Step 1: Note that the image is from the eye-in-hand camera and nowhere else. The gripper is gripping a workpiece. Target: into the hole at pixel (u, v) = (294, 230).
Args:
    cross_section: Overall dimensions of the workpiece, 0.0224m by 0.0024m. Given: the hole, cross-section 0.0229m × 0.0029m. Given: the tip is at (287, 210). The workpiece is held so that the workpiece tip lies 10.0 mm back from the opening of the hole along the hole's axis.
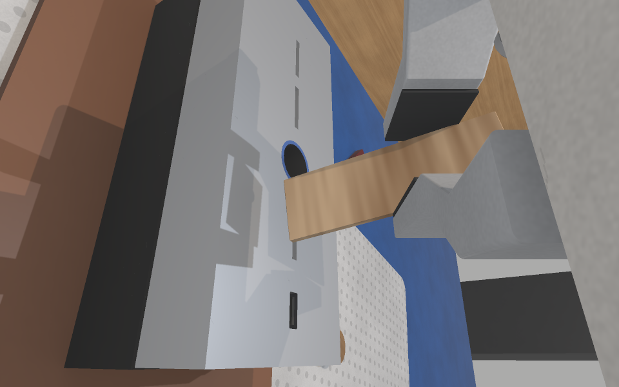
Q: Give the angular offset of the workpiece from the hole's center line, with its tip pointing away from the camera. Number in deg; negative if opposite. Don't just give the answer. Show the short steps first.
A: If it were straight, the workpiece would be seen about 57° from end-on
It's seen about 69° from end-on
Its rear end leans 69 - 57 = 12° away from the camera, so its tip points toward the camera
Answer: -12

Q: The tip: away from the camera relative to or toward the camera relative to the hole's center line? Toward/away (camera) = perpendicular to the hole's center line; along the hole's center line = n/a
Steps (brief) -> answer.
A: Tip at (287, 210), hole at (294, 230)
Gap along the axis ≈ 10.0 mm
Pushed straight in, it lands at (264, 216)
Its miss has a component of 26.8 px toward the camera
Scale that way ≈ 1.53 px/mm
Offset = 26.8 / 1.53 = 17.5 mm
Answer: Toward

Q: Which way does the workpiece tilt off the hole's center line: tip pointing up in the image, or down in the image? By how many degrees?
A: Down, 3 deg
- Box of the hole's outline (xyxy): [292, 202, 297, 260]
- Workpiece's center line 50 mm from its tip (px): (439, 165)
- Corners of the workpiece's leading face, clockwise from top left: (283, 180), (286, 183), (292, 242), (289, 240)
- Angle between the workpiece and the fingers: 67 deg
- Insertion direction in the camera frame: [-0.85, 0.22, 0.48]
